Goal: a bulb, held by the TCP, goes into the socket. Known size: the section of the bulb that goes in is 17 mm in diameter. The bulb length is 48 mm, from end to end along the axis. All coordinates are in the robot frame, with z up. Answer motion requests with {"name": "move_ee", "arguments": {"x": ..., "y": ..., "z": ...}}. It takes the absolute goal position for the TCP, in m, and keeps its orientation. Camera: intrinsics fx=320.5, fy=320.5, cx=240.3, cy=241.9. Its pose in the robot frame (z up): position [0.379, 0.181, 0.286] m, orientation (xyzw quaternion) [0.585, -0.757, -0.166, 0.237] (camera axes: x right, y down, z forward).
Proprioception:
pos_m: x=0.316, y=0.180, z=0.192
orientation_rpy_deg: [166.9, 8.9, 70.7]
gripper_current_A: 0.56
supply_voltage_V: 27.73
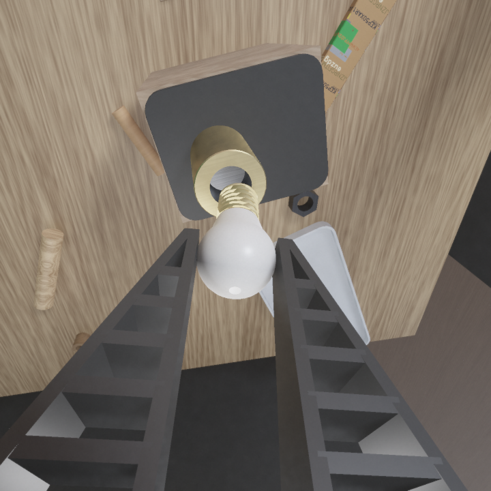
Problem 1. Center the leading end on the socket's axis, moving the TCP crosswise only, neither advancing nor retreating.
{"name": "move_ee", "arguments": {"x": 0.321, "y": 0.182, "z": 0.192}}
